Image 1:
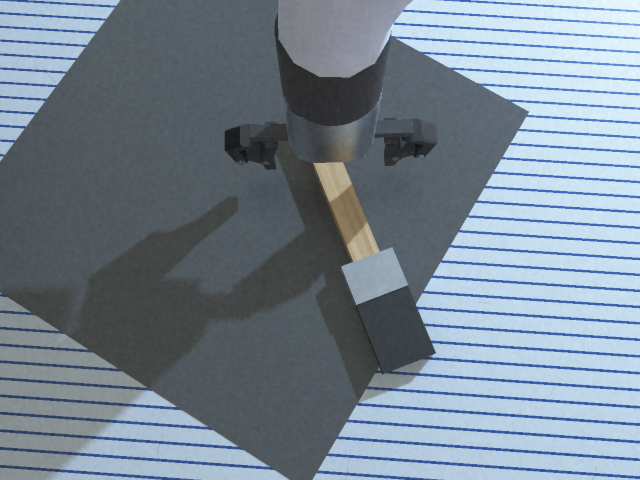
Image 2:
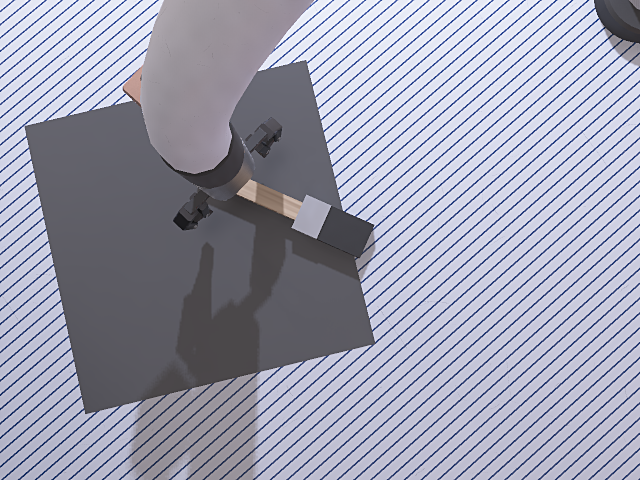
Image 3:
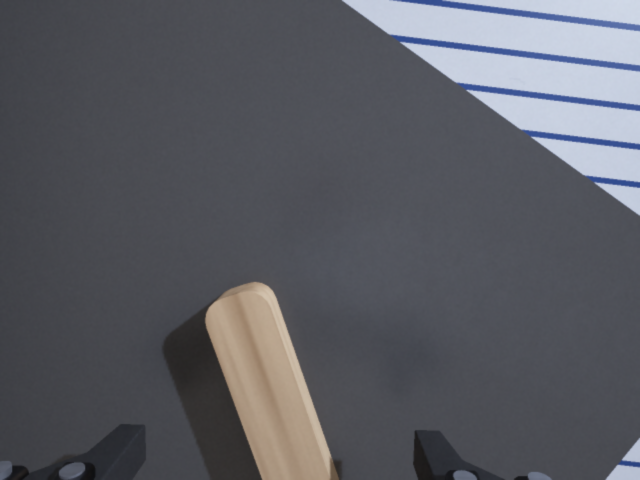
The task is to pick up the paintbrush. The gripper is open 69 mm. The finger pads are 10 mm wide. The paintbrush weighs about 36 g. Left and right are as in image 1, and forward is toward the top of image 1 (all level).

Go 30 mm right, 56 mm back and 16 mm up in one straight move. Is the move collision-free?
Yes
